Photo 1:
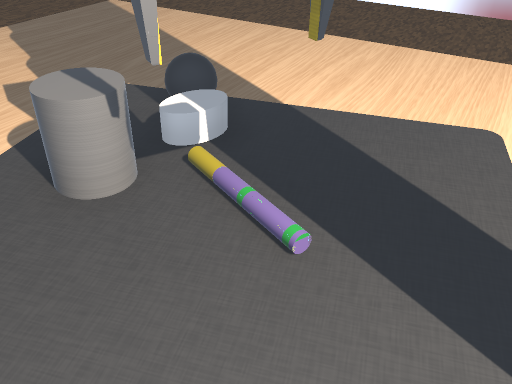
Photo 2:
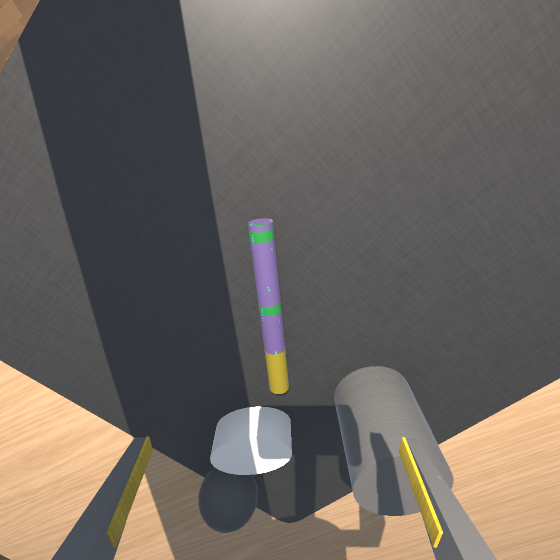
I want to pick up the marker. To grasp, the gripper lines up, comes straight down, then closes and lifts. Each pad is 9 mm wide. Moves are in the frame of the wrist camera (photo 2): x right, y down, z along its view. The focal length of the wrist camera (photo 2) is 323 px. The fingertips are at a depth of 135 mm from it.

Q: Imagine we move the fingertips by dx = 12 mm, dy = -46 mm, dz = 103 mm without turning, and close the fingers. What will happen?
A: It's held firmly, and lifts cleanly.

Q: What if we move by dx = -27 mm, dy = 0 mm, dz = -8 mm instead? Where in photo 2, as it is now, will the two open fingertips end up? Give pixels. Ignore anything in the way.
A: (75, 453) and (339, 453)

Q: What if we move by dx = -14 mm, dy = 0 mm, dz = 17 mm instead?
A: (136, 424) and (356, 425)

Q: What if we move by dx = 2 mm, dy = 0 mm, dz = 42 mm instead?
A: (184, 404) and (374, 404)

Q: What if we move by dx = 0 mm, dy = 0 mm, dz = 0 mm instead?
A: (151, 443) and (400, 444)
